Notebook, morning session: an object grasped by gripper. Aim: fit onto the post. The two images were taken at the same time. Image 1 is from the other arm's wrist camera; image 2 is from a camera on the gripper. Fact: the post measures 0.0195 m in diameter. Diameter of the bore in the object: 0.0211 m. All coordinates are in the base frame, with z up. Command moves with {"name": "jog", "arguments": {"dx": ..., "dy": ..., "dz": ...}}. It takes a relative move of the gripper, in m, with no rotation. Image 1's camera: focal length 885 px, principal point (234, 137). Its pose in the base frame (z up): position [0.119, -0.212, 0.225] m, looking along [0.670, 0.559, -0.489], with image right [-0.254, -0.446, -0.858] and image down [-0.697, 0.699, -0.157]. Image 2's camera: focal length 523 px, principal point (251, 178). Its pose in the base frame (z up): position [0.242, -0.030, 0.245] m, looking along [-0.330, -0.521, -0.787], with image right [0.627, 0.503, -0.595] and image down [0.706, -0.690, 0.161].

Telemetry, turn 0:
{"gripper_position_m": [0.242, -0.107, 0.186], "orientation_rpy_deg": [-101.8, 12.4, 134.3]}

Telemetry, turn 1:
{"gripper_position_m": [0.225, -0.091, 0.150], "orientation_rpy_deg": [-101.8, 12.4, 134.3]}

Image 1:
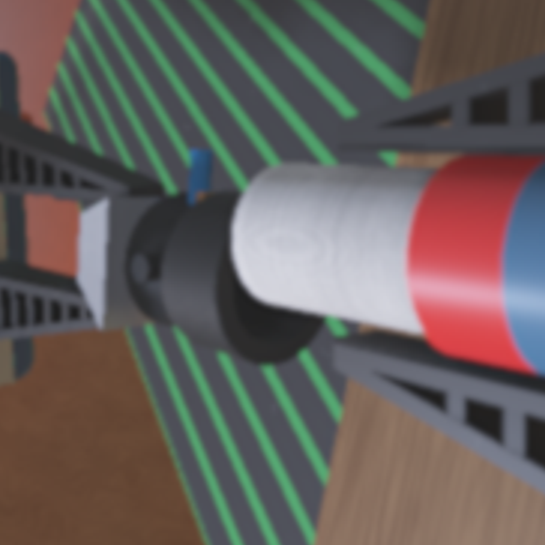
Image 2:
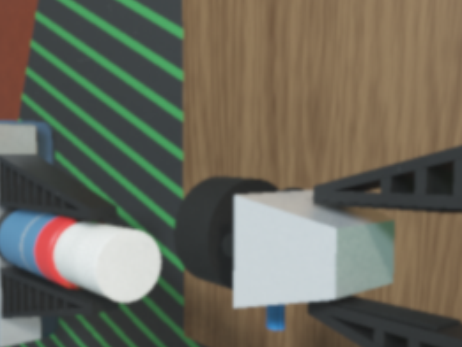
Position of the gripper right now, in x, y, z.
[0.225, -0.091, 0.150]

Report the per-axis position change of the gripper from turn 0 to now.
[-0.017, 0.016, -0.036]

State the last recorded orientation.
[-101.8, 12.4, 134.3]

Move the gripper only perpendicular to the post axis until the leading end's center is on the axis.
{"name": "jog", "arguments": {"dx": 0.003, "dy": -0.008, "dz": 0.018}}
